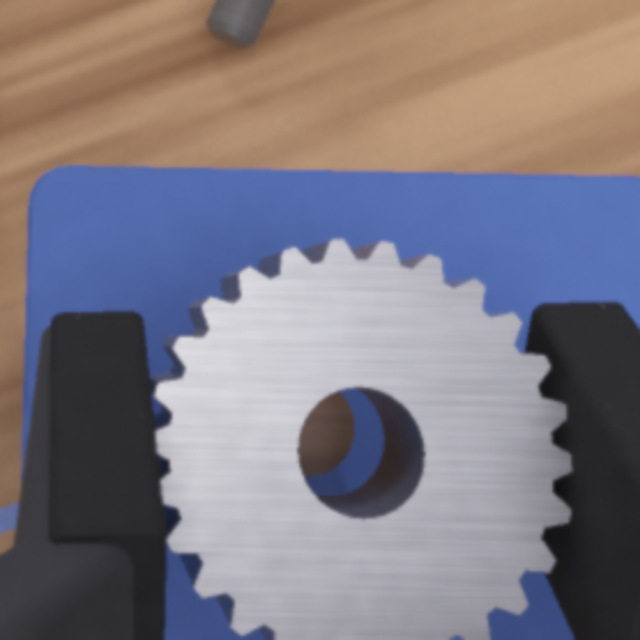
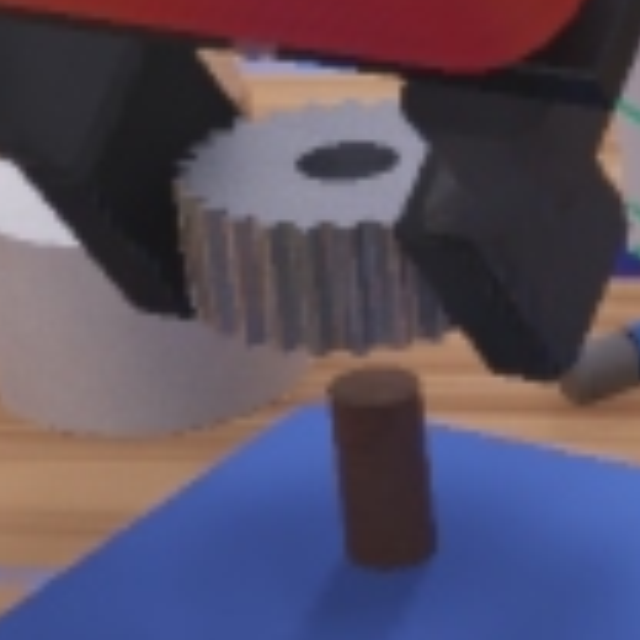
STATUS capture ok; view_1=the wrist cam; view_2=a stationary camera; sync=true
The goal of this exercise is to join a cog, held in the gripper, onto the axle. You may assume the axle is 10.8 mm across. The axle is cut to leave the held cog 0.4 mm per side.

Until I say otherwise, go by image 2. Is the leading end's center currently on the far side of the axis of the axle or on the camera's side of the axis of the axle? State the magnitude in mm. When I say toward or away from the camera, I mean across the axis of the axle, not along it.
0.1 mm to the far side
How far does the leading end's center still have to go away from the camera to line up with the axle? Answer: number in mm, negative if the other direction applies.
-0.1
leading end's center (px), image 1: [327, 436]
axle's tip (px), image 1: [307, 426]
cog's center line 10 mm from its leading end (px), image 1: [349, 446]
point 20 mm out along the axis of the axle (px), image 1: [346, 443]
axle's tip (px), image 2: [374, 386]
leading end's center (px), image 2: [361, 285]
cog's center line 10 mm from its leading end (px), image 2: [352, 201]
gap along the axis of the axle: 12.3 mm
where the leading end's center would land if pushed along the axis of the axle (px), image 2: [372, 385]
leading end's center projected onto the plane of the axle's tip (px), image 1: [304, 426]
